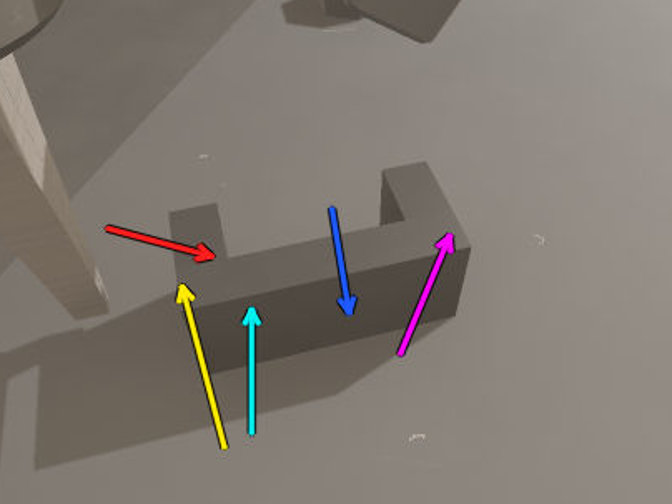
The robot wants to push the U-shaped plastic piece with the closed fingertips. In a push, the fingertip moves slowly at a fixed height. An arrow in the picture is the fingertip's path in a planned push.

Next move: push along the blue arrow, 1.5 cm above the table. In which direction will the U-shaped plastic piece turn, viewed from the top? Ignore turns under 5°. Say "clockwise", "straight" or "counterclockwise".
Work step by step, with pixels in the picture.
The push goes from [332, 209] to [349, 312].
In the picture, it goes mostly down.
The center of mass is at [321, 277].
The push's line passes right of the center of mass.
Pushing down, right of the center of mass, turns it clockwise.
Answer: clockwise
